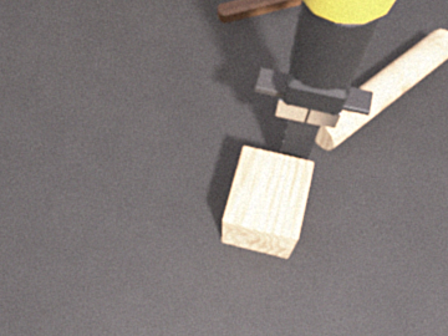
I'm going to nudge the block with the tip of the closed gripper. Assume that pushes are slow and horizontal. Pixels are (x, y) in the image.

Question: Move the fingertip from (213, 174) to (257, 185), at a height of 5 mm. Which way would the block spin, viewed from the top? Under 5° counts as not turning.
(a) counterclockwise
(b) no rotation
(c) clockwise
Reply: c
